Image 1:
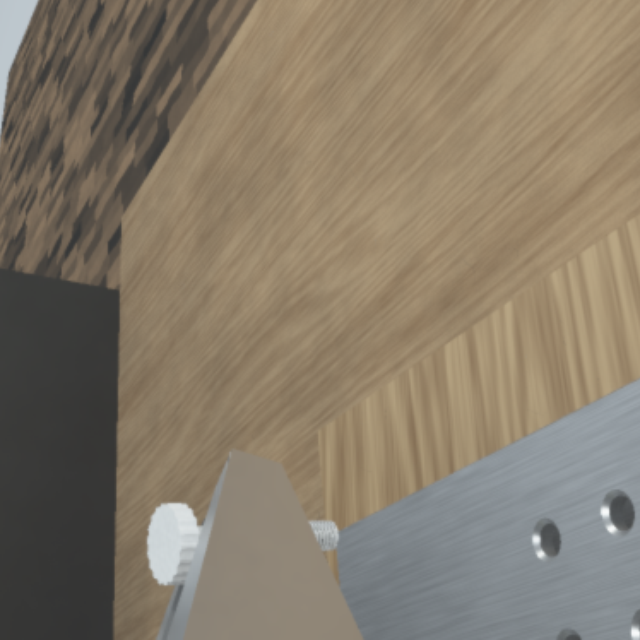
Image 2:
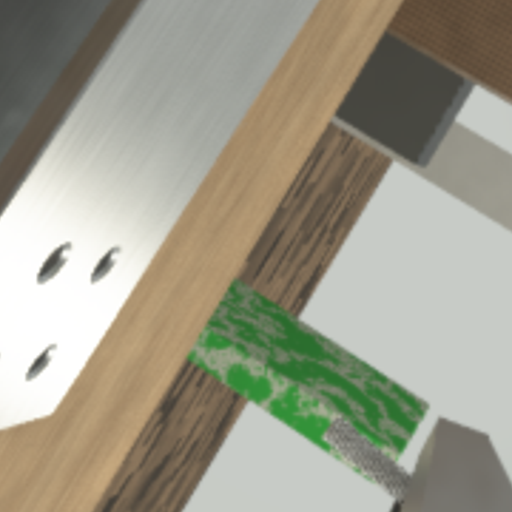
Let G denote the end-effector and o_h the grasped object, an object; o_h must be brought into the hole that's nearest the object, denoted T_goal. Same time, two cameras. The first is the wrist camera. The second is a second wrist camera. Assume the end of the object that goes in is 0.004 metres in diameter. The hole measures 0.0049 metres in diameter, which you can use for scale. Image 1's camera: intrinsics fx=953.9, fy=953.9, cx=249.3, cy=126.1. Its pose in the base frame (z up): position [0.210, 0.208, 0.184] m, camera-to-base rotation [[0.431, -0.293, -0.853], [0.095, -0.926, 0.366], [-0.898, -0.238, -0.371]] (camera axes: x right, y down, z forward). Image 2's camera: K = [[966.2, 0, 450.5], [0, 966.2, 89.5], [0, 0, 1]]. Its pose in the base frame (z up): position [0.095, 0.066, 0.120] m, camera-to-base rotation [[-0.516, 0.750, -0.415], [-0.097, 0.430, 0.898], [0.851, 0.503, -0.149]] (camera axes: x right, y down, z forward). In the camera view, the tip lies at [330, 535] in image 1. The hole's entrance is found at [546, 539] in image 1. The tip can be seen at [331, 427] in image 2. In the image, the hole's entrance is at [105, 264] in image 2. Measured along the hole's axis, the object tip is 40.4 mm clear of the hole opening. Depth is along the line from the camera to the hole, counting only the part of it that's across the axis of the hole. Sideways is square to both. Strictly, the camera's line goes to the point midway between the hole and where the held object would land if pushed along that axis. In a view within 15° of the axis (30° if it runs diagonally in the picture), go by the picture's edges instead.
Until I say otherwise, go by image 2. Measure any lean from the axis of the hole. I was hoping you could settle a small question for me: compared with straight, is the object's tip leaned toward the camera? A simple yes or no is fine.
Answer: No
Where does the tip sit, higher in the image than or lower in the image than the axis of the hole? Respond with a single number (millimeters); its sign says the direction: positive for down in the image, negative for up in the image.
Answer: 1.3
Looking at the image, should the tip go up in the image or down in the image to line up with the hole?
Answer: Up
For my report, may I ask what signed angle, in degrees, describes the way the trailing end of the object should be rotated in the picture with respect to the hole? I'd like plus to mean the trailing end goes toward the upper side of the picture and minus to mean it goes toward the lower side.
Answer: +6°
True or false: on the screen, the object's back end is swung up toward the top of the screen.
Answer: False
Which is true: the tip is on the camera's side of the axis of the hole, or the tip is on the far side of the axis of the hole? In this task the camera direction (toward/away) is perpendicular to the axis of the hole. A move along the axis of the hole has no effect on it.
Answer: Camera's side
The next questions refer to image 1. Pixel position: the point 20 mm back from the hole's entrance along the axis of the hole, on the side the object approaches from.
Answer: [443, 529]
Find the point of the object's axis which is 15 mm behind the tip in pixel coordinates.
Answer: [240, 540]
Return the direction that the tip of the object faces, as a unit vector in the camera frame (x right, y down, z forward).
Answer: [0.85, 0.17, 0.50]
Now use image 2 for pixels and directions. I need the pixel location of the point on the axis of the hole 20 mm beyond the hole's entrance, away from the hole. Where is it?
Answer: [218, 339]
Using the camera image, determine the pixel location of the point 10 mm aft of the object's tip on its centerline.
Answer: [388, 474]
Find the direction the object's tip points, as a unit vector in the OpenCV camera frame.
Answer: [-0.79, -0.54, 0.29]
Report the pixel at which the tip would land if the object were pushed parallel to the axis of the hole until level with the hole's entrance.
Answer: [95, 269]
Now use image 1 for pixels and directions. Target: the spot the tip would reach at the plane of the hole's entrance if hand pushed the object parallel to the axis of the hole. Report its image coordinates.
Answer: [553, 555]
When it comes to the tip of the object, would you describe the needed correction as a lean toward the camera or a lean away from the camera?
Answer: Toward
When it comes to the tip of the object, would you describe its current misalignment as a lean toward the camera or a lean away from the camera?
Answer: Away
